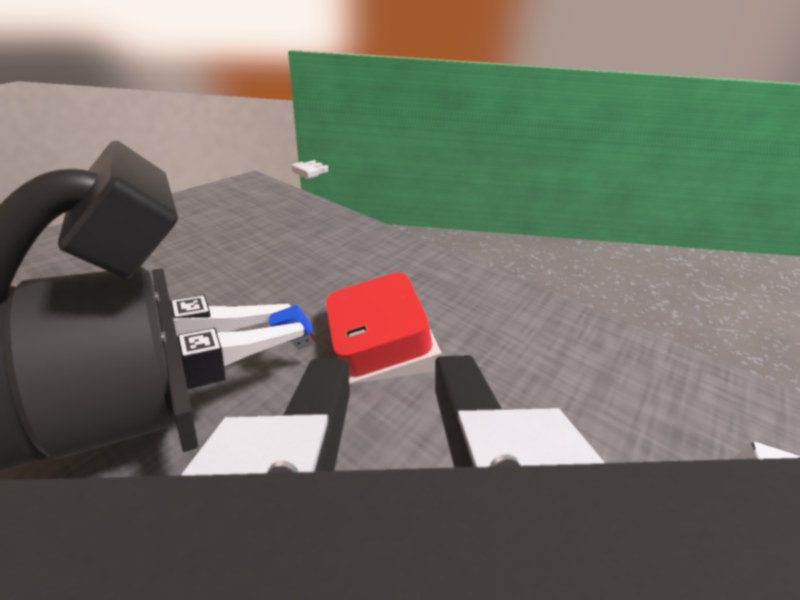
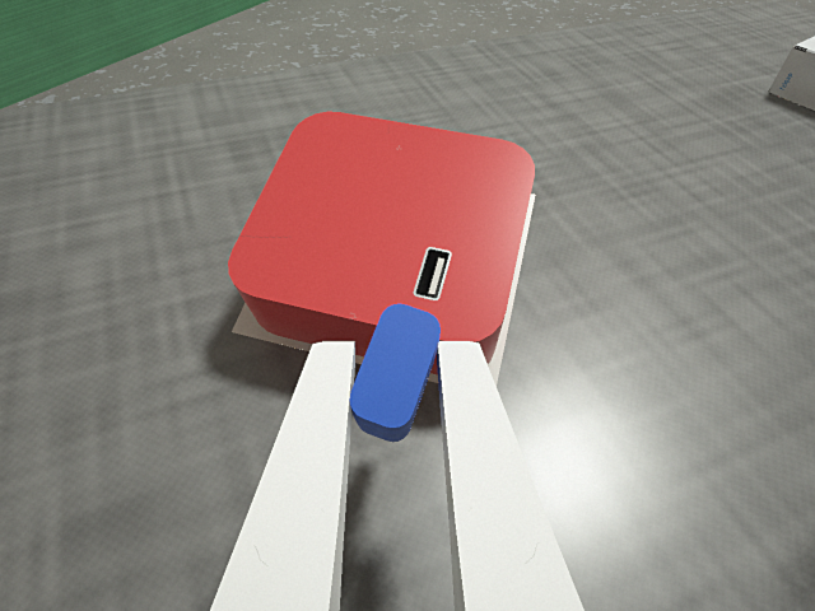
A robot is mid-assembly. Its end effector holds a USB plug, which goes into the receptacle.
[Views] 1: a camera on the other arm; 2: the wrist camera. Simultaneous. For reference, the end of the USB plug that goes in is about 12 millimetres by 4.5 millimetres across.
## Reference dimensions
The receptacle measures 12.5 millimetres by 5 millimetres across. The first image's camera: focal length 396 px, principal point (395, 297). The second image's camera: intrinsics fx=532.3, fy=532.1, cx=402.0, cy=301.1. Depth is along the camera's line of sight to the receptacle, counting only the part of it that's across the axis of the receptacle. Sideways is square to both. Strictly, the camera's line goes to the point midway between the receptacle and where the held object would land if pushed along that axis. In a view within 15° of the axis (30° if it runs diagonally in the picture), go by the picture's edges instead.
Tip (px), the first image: (307, 344)
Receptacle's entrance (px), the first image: (356, 331)
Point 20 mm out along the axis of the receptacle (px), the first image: (347, 307)
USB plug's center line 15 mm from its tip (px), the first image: (295, 329)
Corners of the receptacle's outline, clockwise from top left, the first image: (346, 331), (365, 325), (366, 330), (347, 336)
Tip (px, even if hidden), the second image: (396, 398)
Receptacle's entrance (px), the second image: (432, 273)
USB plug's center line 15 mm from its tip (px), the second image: (396, 382)
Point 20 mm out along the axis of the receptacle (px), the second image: (433, 218)
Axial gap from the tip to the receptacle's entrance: 2 mm
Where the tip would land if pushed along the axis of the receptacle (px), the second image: (396, 401)
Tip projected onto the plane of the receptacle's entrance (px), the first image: (308, 346)
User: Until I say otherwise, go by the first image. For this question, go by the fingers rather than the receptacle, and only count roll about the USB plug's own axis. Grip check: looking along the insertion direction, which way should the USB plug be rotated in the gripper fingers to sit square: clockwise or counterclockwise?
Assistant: Counterclockwise
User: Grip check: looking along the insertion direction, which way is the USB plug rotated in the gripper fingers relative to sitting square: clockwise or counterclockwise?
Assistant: Clockwise
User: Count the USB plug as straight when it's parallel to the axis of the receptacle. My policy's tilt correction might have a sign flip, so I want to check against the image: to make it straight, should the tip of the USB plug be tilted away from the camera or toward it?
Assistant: The tip should be tilted toward the camera.
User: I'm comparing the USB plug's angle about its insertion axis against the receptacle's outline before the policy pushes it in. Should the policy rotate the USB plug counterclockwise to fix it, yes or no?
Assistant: Yes.
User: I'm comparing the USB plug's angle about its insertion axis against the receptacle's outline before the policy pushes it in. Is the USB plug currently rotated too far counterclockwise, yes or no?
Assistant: No.
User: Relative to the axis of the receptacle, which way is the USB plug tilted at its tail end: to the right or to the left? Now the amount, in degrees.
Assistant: 8° left
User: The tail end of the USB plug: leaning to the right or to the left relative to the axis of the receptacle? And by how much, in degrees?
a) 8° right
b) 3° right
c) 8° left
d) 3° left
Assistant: c
